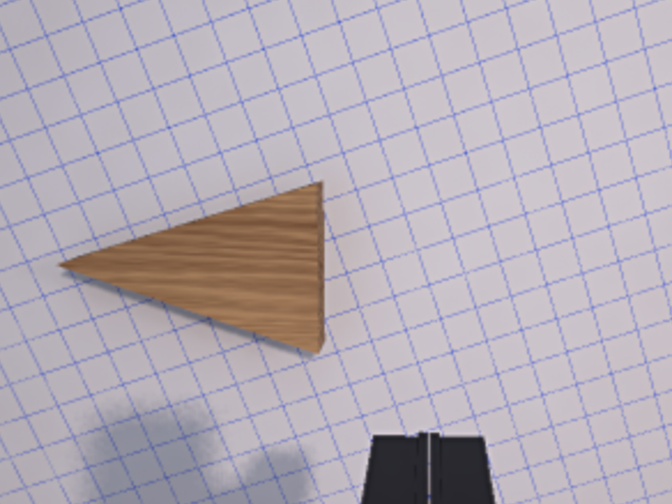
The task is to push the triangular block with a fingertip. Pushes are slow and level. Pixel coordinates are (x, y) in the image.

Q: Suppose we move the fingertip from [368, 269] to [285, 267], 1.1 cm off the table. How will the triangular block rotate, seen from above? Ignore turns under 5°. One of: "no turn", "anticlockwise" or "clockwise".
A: no turn
